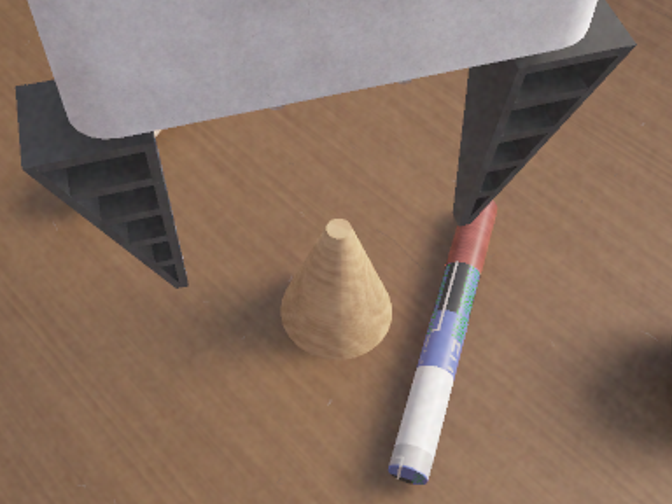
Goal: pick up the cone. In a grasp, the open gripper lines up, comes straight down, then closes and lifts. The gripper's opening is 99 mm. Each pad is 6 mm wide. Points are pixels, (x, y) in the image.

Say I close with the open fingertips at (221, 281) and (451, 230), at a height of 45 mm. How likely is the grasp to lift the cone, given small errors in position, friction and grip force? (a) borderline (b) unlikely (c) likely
c
